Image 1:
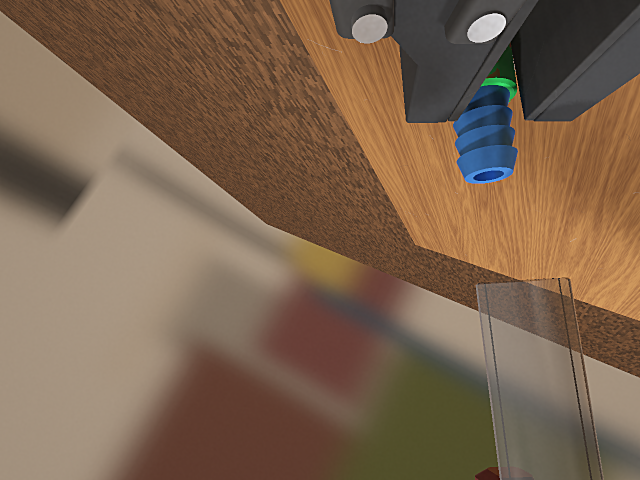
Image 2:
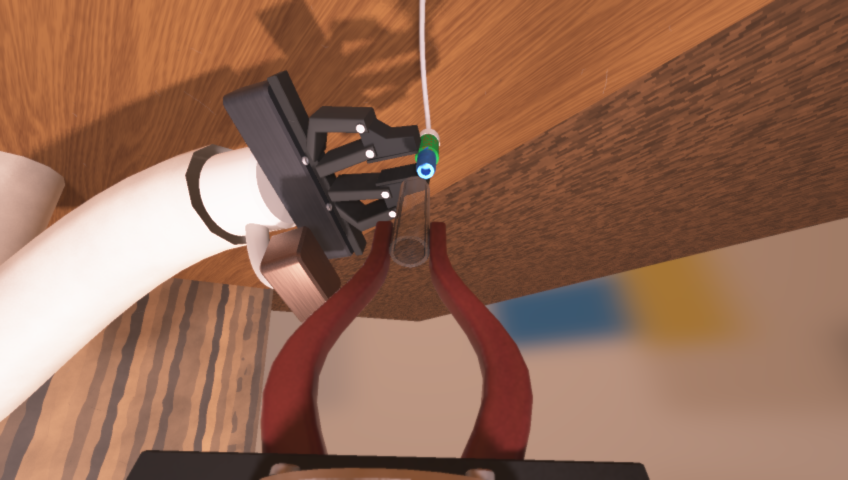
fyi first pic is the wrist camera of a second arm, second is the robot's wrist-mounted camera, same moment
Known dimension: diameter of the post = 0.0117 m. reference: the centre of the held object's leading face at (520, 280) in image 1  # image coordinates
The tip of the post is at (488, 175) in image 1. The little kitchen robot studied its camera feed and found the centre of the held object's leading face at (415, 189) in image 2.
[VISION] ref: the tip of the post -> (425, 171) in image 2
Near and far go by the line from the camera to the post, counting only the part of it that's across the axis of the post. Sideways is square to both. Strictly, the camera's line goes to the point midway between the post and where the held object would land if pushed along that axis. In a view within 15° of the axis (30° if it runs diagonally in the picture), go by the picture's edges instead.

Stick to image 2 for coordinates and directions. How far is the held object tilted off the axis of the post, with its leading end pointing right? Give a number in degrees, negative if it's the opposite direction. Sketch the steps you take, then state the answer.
Leading end at (415, 189)
50 mm back along its center line: (409, 249)
If it were straight, that would be at (406, 254)
The difference has a component of 2.8 px right
At about 2.63 px/mm, that's 2.8 / 2.63 = 1.1 mm
Its tail end leans asin(1.1 / 50) = 1° that way, so its leading end points left
Final answer: -1

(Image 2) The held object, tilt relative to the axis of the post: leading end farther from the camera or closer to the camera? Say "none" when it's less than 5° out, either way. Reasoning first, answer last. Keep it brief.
If it were straight, the held object would be seen about 30° from end-on
It's seen about 27° from end-on
Its tail end leans 30 - 27 = 3° closer to the camera, so its leading end points farther from the camera
Final answer: none
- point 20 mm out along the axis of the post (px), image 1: (499, 272)
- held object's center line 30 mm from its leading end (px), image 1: (545, 457)
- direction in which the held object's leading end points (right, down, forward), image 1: [-0.06, -0.99, 0.16]
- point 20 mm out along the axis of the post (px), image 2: (424, 188)
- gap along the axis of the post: 22.0 mm
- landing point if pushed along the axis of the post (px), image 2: (417, 170)
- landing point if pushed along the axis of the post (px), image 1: (505, 167)

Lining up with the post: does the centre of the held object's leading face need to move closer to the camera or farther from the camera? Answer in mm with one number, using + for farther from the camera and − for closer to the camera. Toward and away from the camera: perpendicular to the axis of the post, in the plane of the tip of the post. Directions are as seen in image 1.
3.1

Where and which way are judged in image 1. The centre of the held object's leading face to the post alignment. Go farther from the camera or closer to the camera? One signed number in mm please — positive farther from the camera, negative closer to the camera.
3.1
